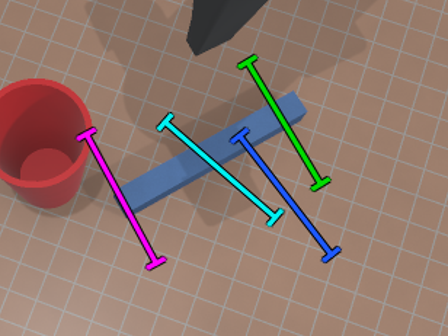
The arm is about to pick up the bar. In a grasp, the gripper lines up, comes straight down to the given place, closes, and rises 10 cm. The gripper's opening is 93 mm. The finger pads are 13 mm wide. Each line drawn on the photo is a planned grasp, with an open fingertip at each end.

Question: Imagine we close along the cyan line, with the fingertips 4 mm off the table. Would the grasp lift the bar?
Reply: Yes
